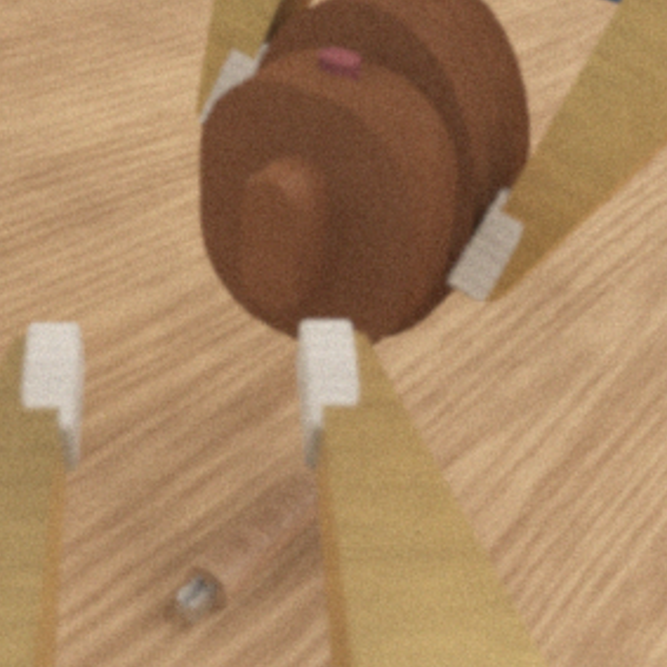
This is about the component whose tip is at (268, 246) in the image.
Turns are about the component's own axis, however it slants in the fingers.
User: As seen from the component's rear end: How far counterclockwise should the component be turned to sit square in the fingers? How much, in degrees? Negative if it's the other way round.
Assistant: 14

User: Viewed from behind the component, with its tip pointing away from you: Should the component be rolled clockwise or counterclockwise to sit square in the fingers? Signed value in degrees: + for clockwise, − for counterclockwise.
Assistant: -14
